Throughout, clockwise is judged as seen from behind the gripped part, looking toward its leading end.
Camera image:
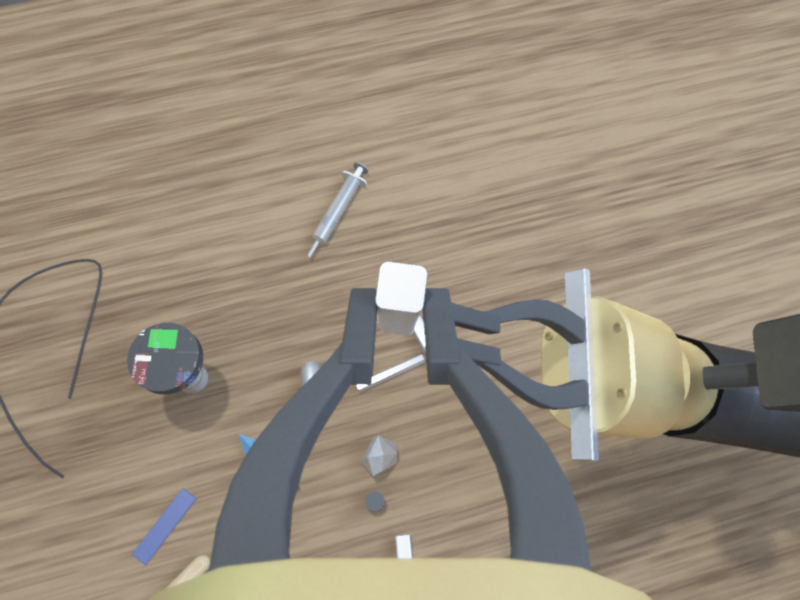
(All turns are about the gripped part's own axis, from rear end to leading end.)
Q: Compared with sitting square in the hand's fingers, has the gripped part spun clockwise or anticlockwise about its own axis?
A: Clockwise
